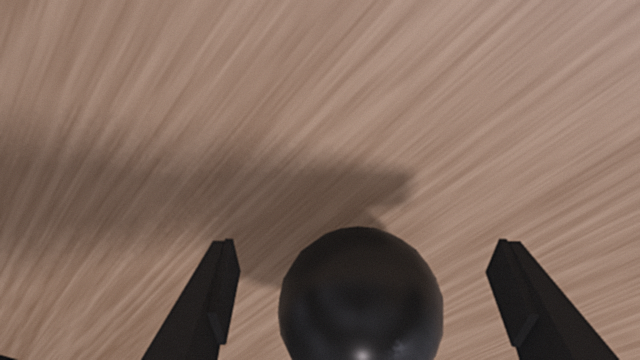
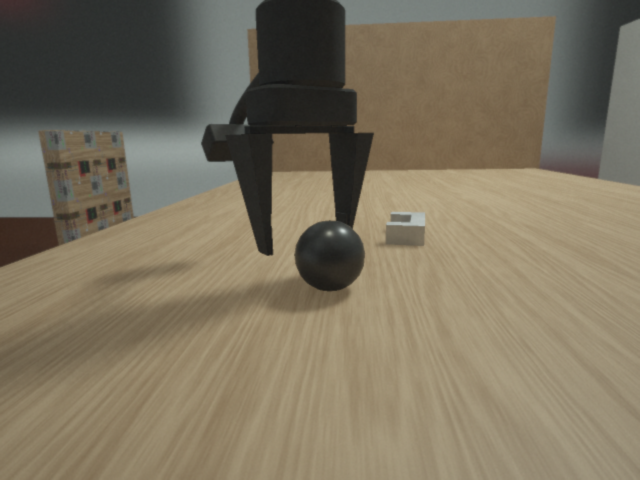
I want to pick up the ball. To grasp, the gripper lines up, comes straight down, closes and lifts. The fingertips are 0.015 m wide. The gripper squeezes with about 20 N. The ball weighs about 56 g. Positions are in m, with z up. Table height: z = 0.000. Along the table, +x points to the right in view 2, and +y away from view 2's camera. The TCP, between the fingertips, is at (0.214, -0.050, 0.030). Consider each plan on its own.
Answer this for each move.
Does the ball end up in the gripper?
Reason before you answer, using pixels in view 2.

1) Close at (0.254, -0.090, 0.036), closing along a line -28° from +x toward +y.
Open fingertips: (315, 245) and (406, 255)
Their height above the table: 0.036 m
Way in: a finger hits the ball at (317, 223).
Answer: No.

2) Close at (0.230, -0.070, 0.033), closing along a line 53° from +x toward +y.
Open fingertips: (296, 258) and (350, 238)
Their height above the table: 0.033 m
Way in: clear.
The fingers overlap it by 0.023 m from their tips.
Width at the pads: 0.054 m
Once gripped, the pads press on it about 10° from head-on.
Weight: about 56 g
Center of mass: (329, 255), 0.005 m horizontally from the middle of where it's gripped
The pads can hold that.
Answer: Yes.

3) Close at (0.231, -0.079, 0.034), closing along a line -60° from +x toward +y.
Open fingertips: (305, 239) and (354, 260)
Their height above the table: 0.034 m
Way in: clear.
The fingers overlap it by 0.022 m from their tips.
Width at the pads: 0.053 m
Once gripped, the pads press on it about 10° from head-on.
Weight: about 56 g
Center of mass: (329, 255), 0.003 m horizontally from the middle of where it's gripped
The pads can hold that.
Answer: Yes.
